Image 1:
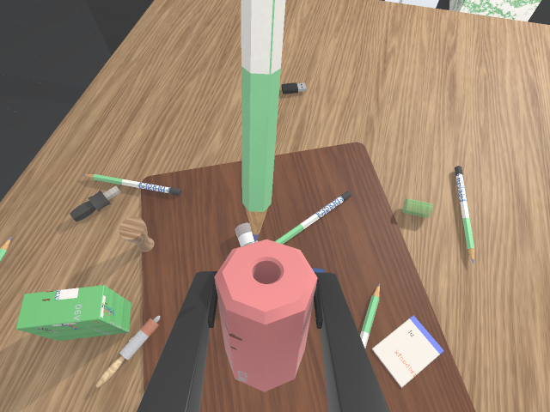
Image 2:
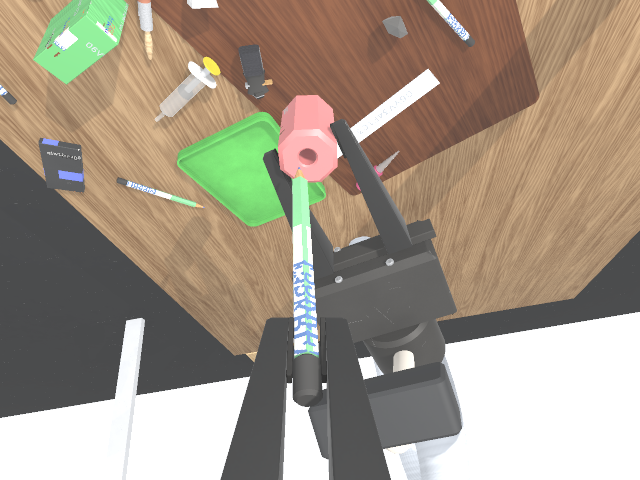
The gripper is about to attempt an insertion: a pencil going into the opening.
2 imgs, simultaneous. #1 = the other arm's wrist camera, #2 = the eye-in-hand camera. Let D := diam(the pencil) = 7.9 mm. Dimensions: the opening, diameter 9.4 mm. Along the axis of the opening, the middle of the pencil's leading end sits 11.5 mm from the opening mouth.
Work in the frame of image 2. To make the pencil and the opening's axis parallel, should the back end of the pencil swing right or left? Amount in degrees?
2.2° left
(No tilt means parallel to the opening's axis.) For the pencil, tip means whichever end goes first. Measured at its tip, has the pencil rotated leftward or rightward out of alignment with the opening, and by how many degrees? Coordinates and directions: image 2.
Leftward, 2.2°
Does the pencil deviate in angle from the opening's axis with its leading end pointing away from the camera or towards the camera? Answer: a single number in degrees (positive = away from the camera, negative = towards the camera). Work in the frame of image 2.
0.0
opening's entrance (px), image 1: (266, 270)
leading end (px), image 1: (255, 240)
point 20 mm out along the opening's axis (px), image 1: (267, 226)
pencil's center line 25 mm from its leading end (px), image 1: (257, 175)
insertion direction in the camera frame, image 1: [-0.03, 0.74, 0.67]
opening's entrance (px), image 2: (307, 157)
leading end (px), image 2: (299, 167)
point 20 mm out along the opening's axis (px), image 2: (307, 177)
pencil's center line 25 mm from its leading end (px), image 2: (300, 194)
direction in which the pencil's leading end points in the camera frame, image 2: [-0.06, -0.63, 0.78]
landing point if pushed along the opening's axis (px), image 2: (299, 156)
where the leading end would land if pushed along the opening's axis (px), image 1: (255, 264)
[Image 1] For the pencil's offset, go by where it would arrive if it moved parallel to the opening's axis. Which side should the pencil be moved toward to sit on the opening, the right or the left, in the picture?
right
